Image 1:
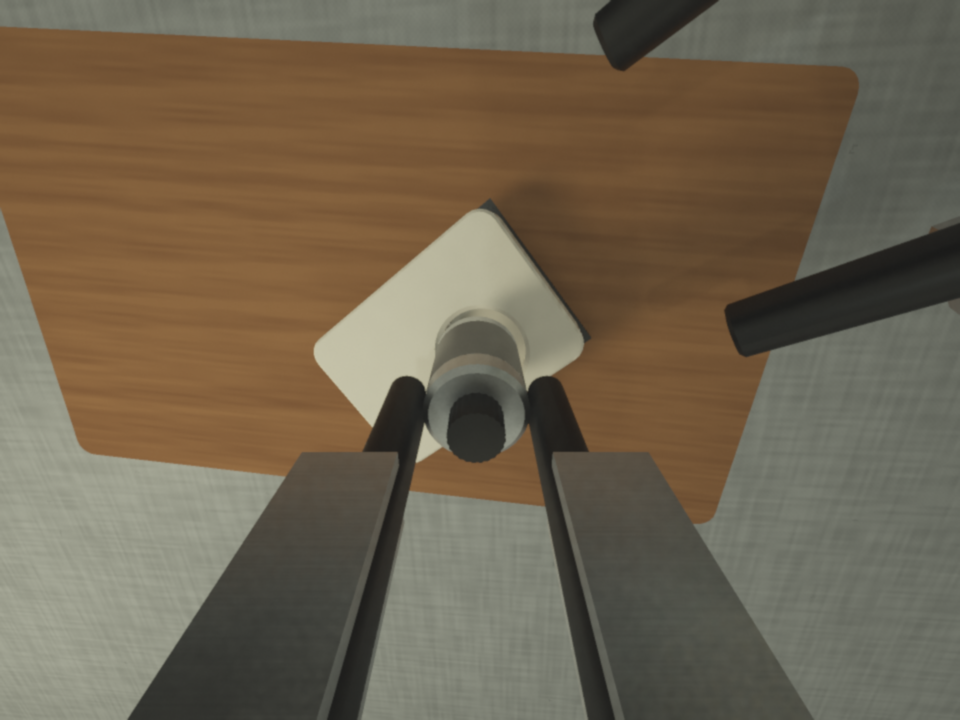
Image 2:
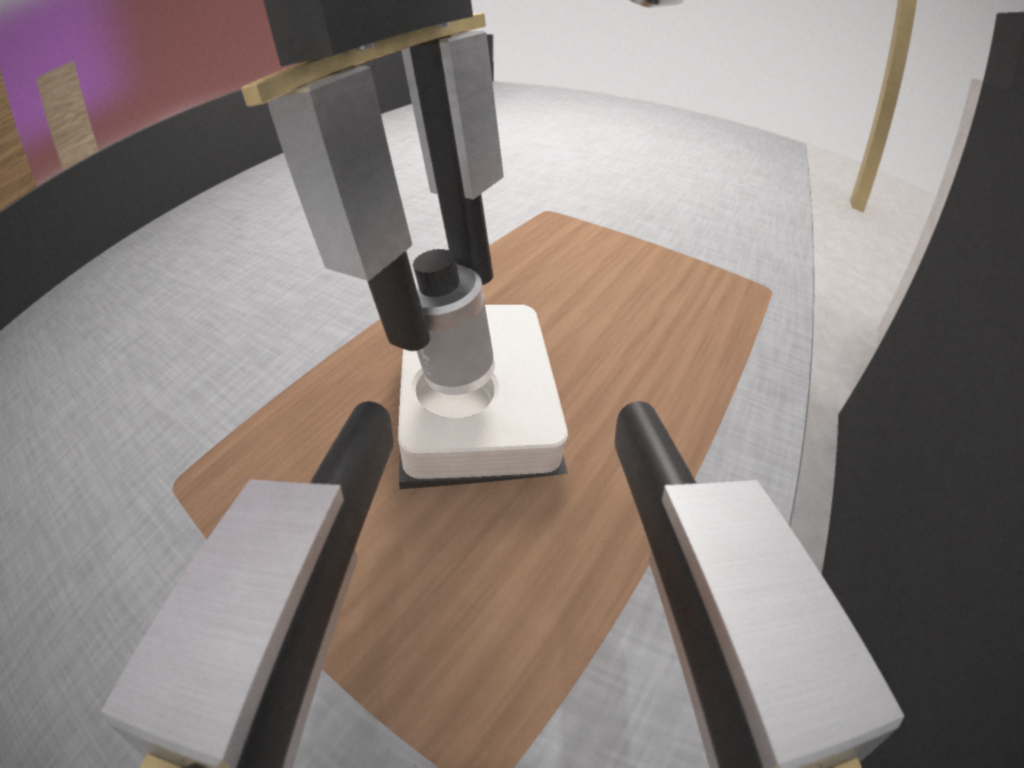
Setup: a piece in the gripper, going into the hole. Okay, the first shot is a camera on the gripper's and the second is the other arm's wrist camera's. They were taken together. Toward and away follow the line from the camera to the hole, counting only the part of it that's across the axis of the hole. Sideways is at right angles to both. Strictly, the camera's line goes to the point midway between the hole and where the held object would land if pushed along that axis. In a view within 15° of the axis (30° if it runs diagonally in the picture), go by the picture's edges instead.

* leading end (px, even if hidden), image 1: [477, 353]
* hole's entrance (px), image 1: [481, 352]
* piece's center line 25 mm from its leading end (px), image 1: [477, 379]
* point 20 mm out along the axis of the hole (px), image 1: [474, 366]
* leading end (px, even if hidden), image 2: [460, 370]
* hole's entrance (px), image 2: [455, 385]
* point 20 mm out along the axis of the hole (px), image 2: [455, 354]
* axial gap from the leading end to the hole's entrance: 11.1 mm
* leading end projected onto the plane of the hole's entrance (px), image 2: [460, 387]
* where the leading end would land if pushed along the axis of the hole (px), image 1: [481, 346]
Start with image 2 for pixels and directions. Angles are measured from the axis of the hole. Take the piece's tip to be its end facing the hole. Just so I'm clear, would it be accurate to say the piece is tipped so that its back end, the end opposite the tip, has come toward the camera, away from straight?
Yes
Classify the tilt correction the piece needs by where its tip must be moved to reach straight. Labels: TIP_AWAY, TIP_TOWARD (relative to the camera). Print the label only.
TIP_TOWARD
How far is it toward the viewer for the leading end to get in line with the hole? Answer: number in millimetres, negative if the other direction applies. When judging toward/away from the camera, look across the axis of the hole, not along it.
-1.4
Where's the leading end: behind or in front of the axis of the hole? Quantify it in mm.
1.4 mm in front
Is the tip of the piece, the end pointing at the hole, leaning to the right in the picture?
Yes
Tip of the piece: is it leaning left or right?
Right.
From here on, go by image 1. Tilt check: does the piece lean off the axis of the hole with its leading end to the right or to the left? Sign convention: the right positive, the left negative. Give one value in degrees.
-10
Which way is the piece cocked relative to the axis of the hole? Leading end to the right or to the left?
left
